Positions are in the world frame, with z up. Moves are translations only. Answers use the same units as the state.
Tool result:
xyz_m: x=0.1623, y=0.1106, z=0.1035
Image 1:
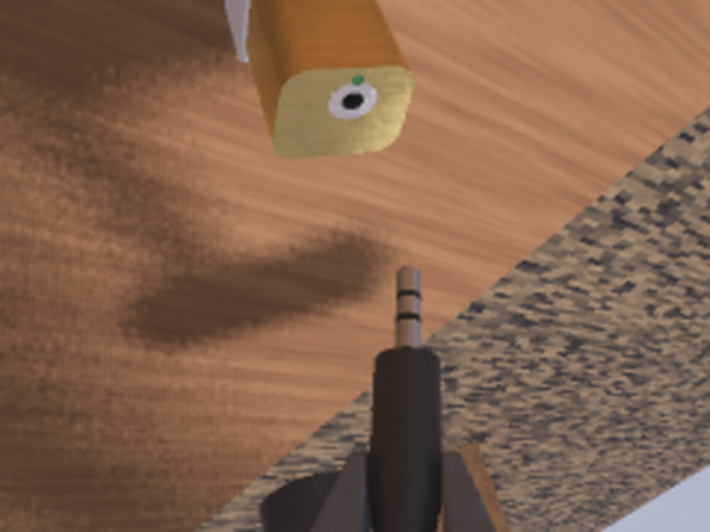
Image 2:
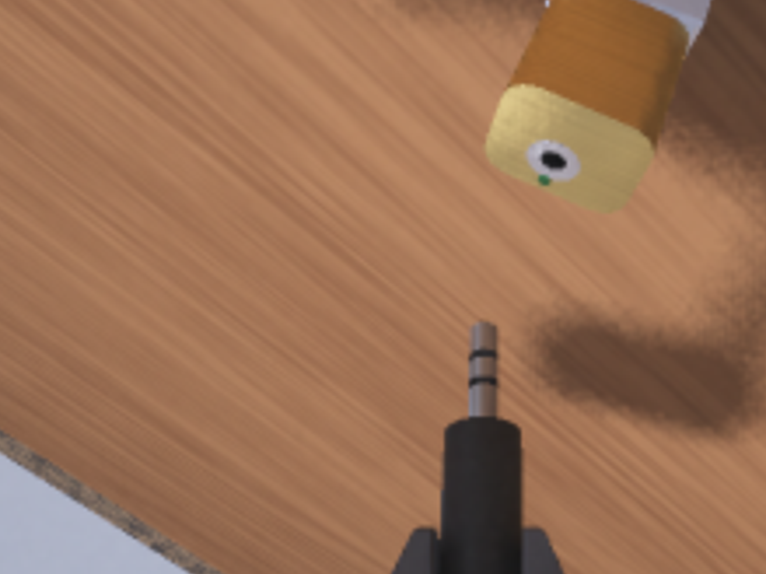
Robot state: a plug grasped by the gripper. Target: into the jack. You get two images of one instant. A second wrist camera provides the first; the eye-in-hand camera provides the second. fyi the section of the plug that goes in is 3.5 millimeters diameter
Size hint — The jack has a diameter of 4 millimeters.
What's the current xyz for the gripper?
x=0.1623, y=0.1106, z=0.1035

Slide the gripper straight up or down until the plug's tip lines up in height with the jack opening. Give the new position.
x=0.1623, y=0.1106, z=0.0716
